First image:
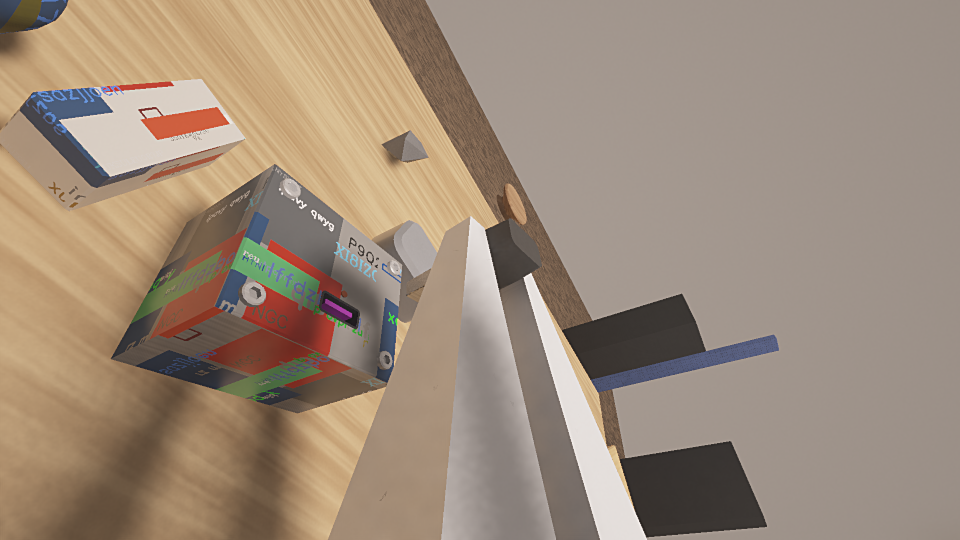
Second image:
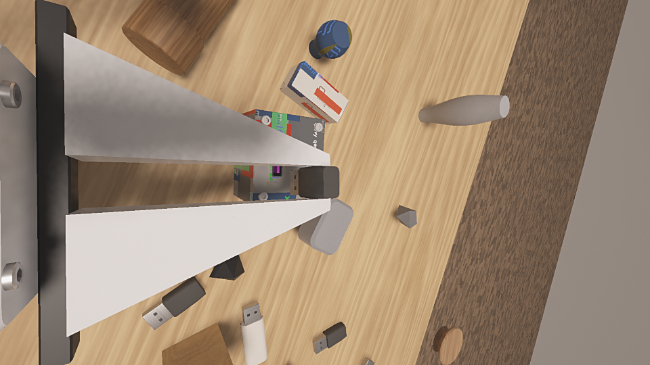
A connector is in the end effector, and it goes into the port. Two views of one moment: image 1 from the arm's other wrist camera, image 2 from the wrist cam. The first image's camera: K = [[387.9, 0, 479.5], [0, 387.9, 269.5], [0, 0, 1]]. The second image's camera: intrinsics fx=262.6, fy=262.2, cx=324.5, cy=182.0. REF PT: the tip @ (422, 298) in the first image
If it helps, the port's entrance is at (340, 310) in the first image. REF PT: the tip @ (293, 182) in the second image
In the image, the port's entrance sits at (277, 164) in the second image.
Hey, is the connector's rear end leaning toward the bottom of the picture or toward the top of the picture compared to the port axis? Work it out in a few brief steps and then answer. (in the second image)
Tip at (293, 182)
30 mm back along its center line: (328, 182)
If it were straight, that would be at (326, 191)
The difference has a component of 9.1 px toward the top of the picture
At about 2.4 px/mm, that's 9.1 / 2.4 = 3.8 mm
Its rear end leans asin(3.8 / 30) = 7° that way, so its tip points toward the bottom of the picture
So: up
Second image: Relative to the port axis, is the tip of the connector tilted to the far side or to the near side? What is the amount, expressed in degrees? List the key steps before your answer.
Tip at (293, 182)
30 mm back along its center line: (328, 182)
If it were straight, that would be at (326, 191)
The difference has a component of 0.2 px to the far side
At about 1.97 px/mm, that's 0.2 / 1.97 = 0.1 mm
Its rear end leans asin(0.1 / 30) = 0° that way
So: 0°
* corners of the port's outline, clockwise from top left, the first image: (324, 292), (358, 312), (355, 327), (320, 308)
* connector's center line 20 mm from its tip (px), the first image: (482, 266)
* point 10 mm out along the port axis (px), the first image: (368, 298)
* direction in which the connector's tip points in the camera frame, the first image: [-0.79, 0.42, 0.44]
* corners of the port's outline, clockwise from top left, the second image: (273, 153), (281, 154), (281, 175), (273, 175)
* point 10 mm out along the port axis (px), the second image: (284, 166)
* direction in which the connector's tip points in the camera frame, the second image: [-0.57, 0.01, 0.82]
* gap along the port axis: 21.8 mm
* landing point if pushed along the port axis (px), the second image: (276, 178)
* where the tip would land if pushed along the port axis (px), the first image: (360, 322)
